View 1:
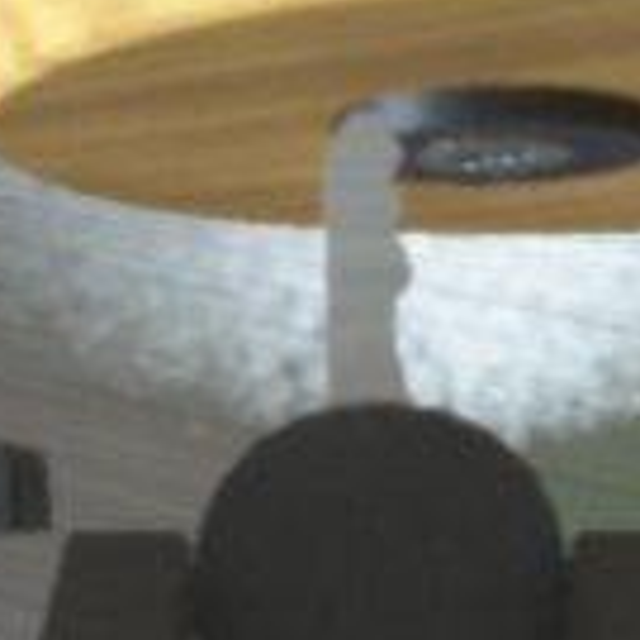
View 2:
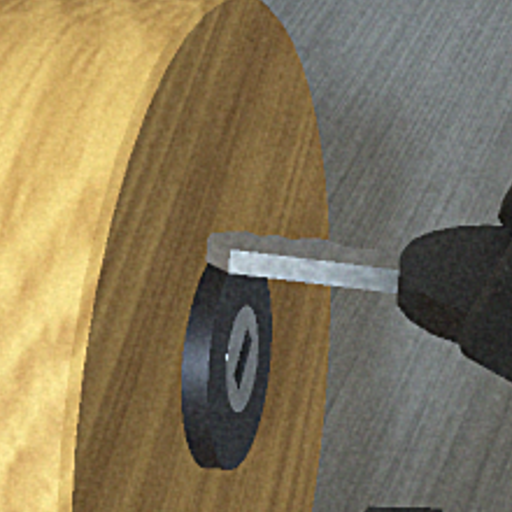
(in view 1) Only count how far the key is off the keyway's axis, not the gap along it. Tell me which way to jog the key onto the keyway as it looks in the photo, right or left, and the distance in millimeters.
Right, 9.4 millimeters
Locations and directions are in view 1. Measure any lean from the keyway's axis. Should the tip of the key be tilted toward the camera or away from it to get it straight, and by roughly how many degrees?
Away from the camera, 5°
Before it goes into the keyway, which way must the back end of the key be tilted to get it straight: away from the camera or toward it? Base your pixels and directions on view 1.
The back end must be tilted 5° toward the camera.
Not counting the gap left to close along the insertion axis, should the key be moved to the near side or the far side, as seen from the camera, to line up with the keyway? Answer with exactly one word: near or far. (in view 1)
far
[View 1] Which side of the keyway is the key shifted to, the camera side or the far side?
The camera side, 17.6 mm.
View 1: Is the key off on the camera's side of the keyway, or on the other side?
the camera's side
